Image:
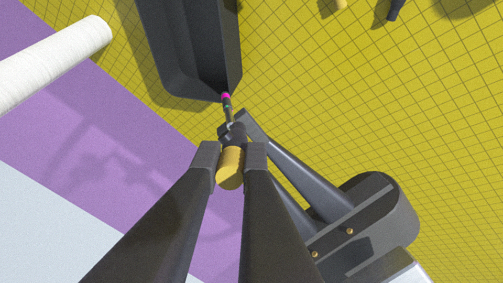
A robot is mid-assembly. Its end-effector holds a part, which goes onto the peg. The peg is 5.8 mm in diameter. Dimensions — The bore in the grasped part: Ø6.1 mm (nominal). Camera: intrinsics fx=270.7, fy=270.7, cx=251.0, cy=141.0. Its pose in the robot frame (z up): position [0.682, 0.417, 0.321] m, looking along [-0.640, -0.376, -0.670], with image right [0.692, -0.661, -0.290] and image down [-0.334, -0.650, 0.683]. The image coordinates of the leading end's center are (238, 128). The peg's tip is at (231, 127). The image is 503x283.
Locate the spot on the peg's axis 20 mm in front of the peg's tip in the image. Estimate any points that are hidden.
(233, 139)
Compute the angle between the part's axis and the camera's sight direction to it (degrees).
21°
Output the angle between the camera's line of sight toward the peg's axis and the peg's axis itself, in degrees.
20°
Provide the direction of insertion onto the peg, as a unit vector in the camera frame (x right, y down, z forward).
[-0.13, -0.39, 0.91]
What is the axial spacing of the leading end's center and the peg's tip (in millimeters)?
1 mm
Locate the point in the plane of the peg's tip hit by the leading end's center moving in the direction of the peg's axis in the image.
(238, 128)
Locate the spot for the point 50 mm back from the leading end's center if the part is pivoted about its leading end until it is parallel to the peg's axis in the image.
(248, 165)
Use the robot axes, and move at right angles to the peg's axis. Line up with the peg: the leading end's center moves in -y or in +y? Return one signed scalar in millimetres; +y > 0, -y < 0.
4
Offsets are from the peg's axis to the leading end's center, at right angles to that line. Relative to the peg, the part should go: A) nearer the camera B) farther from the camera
A
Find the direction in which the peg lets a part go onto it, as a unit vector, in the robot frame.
[-0.55, 0.00, -0.84]
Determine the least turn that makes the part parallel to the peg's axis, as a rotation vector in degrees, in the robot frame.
[5, 7, -3]
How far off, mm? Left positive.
-4 mm
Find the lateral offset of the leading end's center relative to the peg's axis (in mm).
4 mm
